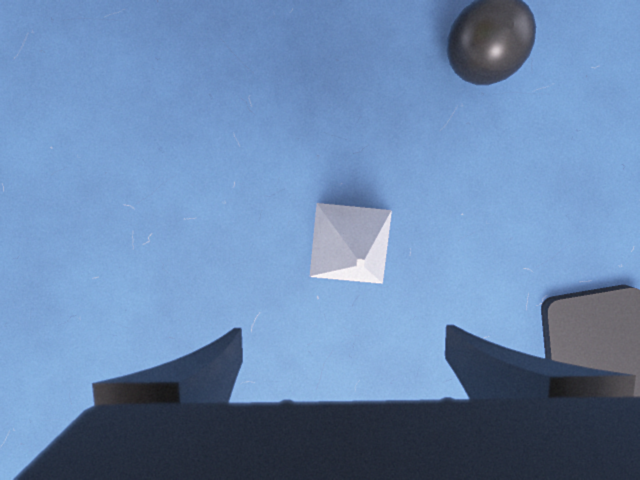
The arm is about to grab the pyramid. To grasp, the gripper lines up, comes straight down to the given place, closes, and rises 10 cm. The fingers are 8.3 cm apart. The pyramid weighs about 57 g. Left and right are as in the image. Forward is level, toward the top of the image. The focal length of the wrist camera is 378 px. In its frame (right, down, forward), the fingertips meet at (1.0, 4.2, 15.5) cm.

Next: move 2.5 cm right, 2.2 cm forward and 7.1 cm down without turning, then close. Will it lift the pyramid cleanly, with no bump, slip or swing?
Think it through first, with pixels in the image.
Open fingertips: (308, 258) and (449, 256)
Their height above the table: 4.3 cm
Way in: clear.
The fingers overlap it by 2.3 cm from their tips.
Width at the pads: 2.0 cm
Once gripped, the pads press on it about 20° from head-on.
Weight: about 57 g
Center of mass: (352, 248), 0.1 cm horizontally from the middle of where it's gripped
The pads can hold that.
Answer: Yes.

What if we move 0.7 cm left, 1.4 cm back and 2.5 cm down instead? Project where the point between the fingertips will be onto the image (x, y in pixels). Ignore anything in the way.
(324, 348)

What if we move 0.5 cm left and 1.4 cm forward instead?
(333, 309)

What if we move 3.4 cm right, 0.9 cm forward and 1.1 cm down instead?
(419, 312)

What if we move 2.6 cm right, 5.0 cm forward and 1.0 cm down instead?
(406, 218)
